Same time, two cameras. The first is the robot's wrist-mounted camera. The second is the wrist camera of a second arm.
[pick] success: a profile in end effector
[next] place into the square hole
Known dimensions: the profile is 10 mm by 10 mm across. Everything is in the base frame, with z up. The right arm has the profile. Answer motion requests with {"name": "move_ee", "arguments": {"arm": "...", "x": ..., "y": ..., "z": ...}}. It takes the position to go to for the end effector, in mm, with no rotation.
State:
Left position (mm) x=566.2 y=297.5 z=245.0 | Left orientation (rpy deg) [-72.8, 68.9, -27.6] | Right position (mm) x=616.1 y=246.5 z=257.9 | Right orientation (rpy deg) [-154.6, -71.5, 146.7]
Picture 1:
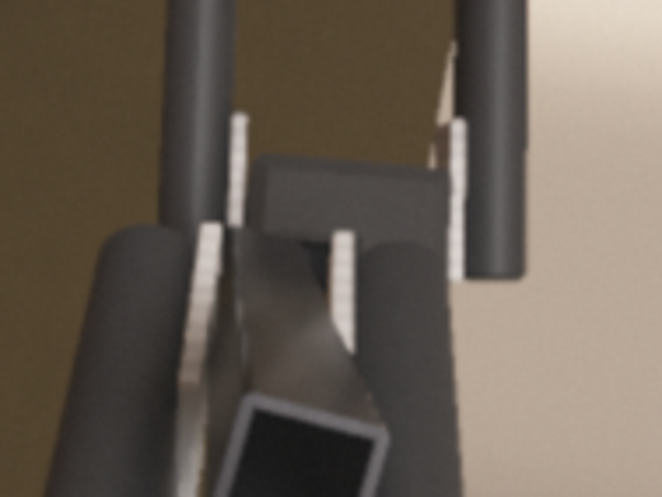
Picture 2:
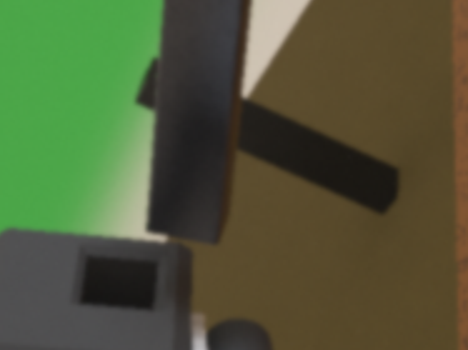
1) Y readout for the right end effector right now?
246.5 mm
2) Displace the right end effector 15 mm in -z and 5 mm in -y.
{"name": "move_ee", "arguments": {"arm": "right", "x": 616.1, "y": 241.5, "z": 242.9}}
